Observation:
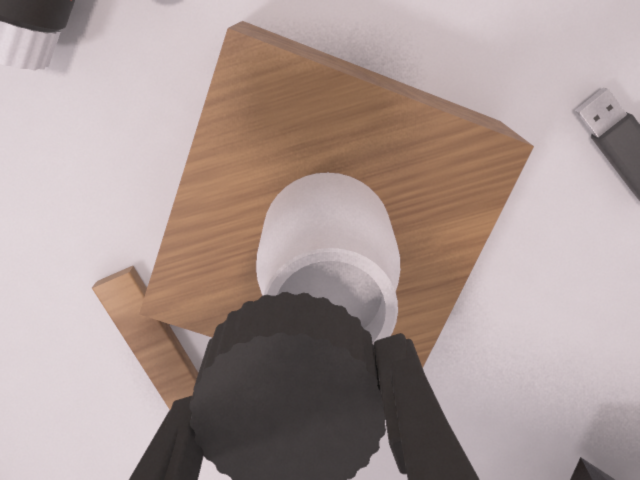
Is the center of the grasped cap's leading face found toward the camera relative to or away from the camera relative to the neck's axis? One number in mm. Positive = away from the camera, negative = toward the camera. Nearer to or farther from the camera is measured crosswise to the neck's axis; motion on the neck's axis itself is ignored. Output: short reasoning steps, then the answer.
Leading end at [292, 370], neck at [329, 312]
Gap along the axis ≈ 18.4 mm
Pushed straight on, it lands at [294, 329]
Its miss has a component of 17.5 px away from the camera
Scale that way ≈ 3.65 px/mm
Offset = 17.5 / 3.65 = 4.8 mm
So: 4.8

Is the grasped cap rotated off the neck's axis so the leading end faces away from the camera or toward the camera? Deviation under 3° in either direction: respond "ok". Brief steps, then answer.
Leading end at [292, 370]
10 mm back along its center line: [289, 398]
If it were straight, that would be at [290, 397]
The difference has a component of 0.4 px away from the camera
At about 4.15 px/mm, that's 0.4 / 4.15 = 0.1 mm
Its rear end leans asin(0.1 / 10) = 1° that way, so its leading end points toward the camera
So: ok

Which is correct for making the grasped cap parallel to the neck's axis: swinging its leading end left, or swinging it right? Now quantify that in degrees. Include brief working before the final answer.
Leading end at [292, 370]
10 mm back along its center line: [289, 398]
If it were straight, that would be at [290, 397]
The difference has a component of 0.3 px left
At about 4.92 px/mm, that's 0.3 / 4.92 = 0.1 mm
Its rear end leans asin(0.1 / 10) = 1° that way, so its leading end points right
So: left, 1°
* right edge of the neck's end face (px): [395, 313]
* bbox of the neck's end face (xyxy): [264, 251, 395, 368]
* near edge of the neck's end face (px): [331, 251]
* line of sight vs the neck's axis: 28°
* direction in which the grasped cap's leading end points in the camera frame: [0.00, -0.37, 0.93]
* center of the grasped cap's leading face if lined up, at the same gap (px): [331, 352]
